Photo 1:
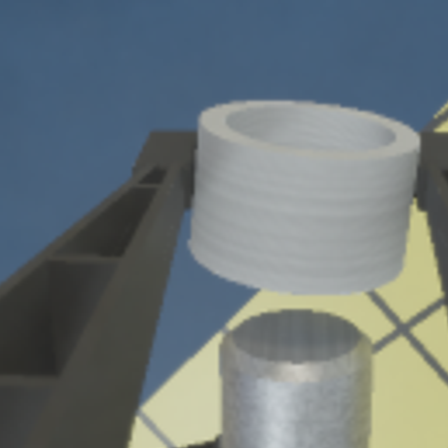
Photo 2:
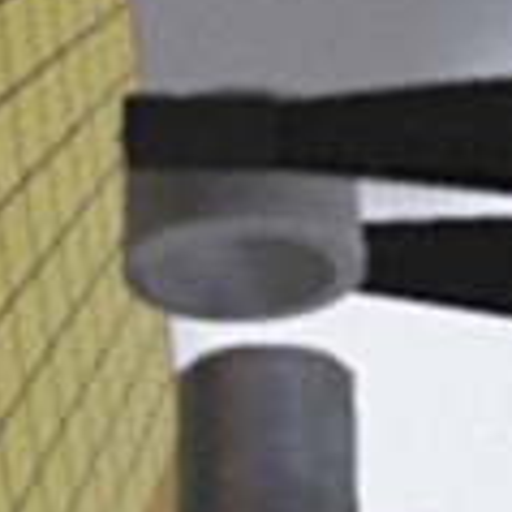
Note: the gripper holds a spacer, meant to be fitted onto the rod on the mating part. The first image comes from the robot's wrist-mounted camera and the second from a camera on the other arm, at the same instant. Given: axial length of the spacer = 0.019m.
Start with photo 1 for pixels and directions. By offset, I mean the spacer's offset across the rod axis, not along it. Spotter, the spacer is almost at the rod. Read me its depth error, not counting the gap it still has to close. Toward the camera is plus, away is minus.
-3.0 mm

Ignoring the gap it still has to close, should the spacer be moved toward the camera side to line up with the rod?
Yes
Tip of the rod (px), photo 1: (296, 335)

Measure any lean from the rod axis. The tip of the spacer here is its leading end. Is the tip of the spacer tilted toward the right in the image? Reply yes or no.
no

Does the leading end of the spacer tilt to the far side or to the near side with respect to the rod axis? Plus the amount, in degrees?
Near side, 0.4°
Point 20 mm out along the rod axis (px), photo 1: (297, 208)
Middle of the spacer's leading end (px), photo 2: (242, 277)
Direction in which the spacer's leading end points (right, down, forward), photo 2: [0.01, 0.95, -0.30]
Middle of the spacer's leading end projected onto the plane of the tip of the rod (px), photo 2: (242, 364)
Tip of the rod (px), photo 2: (266, 364)
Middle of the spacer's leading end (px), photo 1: (296, 254)
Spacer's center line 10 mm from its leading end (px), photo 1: (303, 190)
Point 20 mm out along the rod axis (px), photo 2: (264, 219)
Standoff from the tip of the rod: 11.9 mm
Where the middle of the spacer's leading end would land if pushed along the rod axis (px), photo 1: (296, 326)
